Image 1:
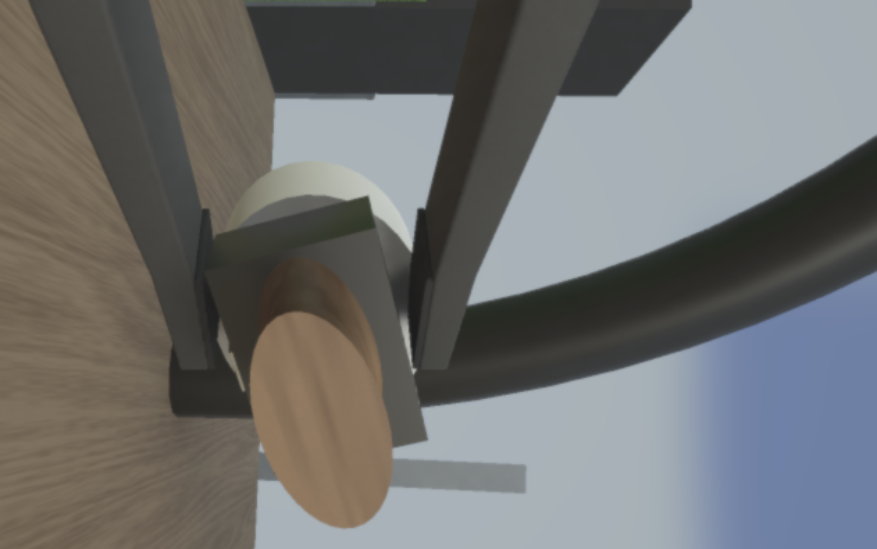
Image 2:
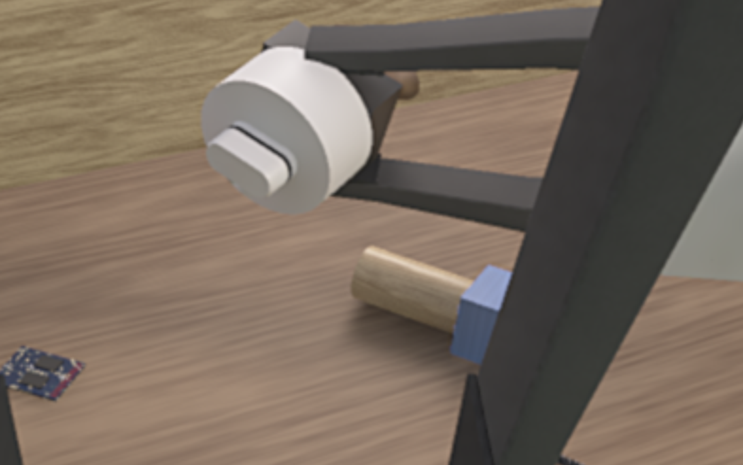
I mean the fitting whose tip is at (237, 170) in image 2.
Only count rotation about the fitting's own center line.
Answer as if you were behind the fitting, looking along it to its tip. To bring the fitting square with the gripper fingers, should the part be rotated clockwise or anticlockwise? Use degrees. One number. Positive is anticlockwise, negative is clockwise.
-15
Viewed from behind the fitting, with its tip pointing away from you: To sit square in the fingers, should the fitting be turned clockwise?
yes
